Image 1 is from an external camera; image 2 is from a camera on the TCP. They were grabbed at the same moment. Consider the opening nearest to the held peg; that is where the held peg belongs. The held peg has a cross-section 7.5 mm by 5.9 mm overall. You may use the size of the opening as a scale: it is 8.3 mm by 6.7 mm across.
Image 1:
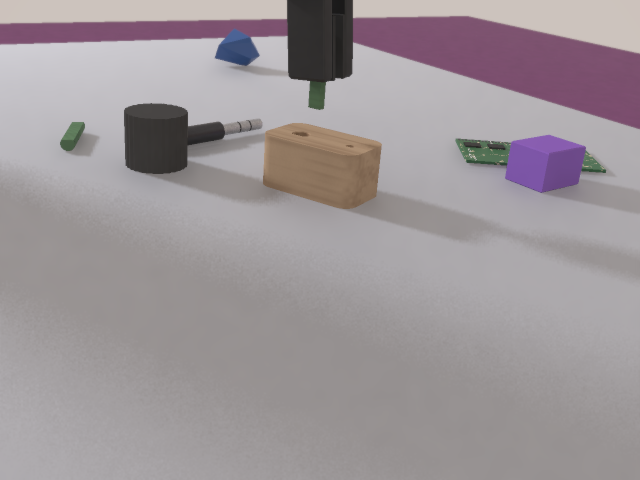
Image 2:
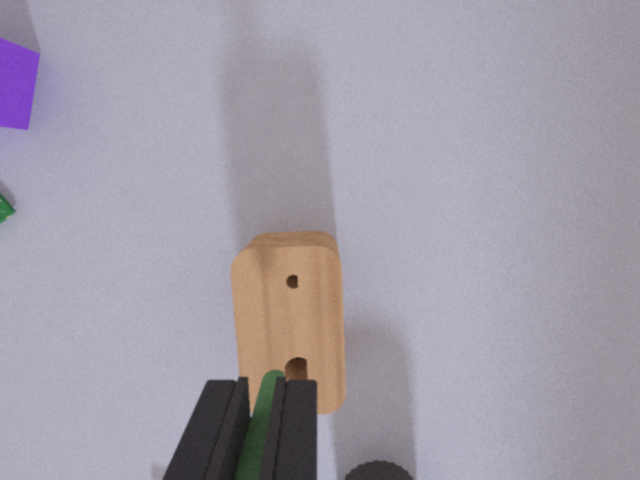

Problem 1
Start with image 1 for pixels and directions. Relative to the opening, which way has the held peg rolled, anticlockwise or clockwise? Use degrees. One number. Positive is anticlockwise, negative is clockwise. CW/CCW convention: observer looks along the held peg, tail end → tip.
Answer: -2.3

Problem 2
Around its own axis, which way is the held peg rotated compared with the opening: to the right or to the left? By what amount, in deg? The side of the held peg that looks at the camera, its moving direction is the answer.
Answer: 2.3° left

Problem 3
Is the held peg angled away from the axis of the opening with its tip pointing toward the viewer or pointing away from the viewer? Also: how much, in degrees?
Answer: 0.0°

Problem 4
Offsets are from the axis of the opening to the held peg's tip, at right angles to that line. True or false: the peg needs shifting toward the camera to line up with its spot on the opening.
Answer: True

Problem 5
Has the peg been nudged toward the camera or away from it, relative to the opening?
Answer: Away from it

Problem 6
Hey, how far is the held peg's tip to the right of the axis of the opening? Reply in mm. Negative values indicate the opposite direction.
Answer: 6

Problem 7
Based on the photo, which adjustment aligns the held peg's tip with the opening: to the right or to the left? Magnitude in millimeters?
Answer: 6 mm left
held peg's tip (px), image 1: (316, 107)
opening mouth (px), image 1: (301, 134)
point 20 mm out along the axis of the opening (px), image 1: (304, 92)
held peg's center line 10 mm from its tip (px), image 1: (317, 86)
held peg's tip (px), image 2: (276, 382)
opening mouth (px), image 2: (298, 370)
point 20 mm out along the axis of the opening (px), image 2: (293, 415)
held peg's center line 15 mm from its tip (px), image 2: (267, 421)
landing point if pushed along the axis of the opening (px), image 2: (281, 358)
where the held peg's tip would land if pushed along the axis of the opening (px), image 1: (314, 133)
